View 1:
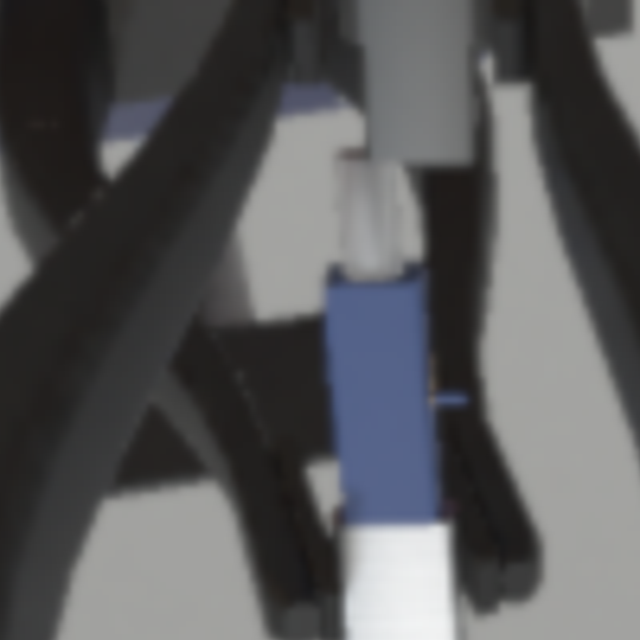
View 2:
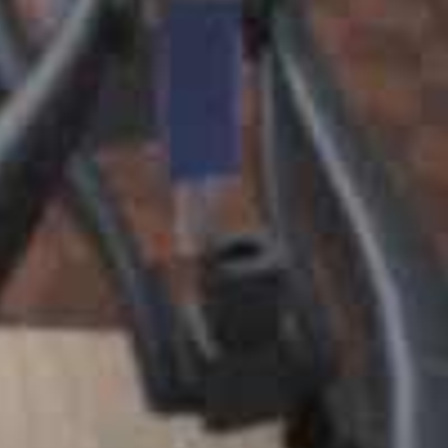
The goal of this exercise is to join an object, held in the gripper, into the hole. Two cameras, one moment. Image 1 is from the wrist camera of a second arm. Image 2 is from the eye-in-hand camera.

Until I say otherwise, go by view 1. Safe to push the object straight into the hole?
No. Tilt the object's rear end 2° to the left and 12° away from the viewer, pivoting on its tip. Move the object 4.5 mm to the right and 0.9 mm away from the viewer. Then guide it straight in.
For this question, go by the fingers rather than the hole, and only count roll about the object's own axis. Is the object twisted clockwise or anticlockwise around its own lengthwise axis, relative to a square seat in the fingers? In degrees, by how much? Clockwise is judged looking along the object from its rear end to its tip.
Can't tell exactly from this view: somewhere between 13° anticlockwise and 49° anticlockwise. I'd look again from closer, or from another side.
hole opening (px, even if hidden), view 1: (422, 138)
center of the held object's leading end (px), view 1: (363, 152)
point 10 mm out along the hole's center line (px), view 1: (425, 247)
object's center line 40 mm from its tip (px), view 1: (401, 617)
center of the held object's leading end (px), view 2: (199, 247)
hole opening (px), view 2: (240, 251)
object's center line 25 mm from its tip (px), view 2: (197, 41)
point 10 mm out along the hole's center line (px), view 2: (240, 182)
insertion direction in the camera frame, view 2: [-0.02, 0.80, 0.60]
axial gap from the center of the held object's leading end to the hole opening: 0.5 mm
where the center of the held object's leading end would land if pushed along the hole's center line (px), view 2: (199, 250)
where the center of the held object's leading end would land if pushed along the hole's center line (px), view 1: (363, 146)
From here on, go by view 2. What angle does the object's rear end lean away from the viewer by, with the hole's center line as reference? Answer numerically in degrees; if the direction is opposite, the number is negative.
12
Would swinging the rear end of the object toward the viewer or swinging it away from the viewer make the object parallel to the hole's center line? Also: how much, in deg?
toward, 12°
